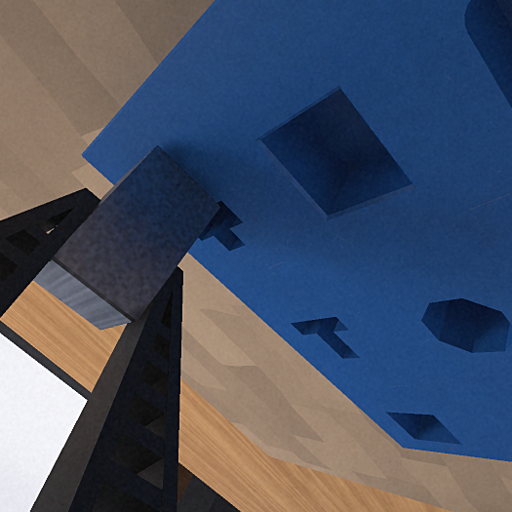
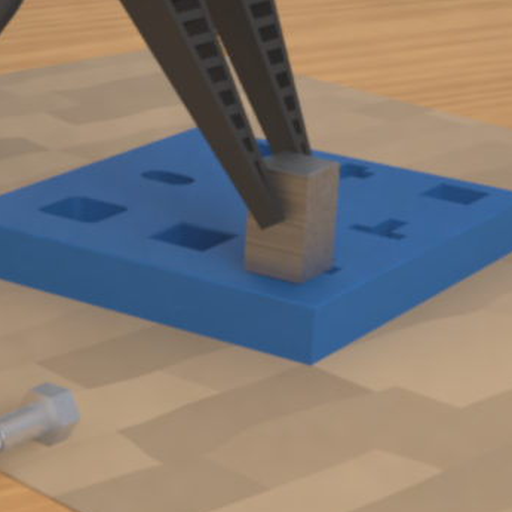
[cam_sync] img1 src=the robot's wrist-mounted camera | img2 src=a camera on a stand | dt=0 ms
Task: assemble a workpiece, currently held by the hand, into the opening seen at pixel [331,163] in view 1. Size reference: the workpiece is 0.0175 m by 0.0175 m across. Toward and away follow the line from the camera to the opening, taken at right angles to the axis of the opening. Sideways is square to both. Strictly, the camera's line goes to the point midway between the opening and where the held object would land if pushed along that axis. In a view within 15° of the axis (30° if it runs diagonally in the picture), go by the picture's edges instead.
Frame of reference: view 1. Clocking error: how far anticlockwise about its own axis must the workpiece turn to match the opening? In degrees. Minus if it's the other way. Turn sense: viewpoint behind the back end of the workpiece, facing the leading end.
-1

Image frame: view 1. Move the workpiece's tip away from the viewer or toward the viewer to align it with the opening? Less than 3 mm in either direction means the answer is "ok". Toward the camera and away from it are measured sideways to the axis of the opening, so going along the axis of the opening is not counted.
Toward

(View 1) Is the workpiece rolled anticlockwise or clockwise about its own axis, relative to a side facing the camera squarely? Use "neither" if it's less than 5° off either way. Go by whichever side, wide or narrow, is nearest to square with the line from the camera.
Clockwise

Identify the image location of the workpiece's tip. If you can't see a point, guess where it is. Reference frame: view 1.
(171, 189)

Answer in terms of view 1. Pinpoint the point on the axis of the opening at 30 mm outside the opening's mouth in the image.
(250, 304)

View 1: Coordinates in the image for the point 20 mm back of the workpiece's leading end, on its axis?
(115, 255)

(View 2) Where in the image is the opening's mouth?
(191, 235)

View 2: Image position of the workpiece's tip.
(287, 270)

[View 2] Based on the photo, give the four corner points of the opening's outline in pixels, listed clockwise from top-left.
(145, 236), (182, 221), (237, 235), (202, 250)

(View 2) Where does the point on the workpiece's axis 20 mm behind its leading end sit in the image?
(292, 200)

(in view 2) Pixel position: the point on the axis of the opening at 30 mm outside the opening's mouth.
(197, 135)

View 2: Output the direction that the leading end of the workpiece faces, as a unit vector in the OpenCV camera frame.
[-0.03, 0.95, 0.31]

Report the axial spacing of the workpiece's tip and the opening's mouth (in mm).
1

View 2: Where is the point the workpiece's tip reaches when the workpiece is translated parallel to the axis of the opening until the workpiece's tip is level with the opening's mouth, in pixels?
(287, 274)

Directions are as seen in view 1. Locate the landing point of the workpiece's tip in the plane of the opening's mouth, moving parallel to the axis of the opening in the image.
(174, 186)
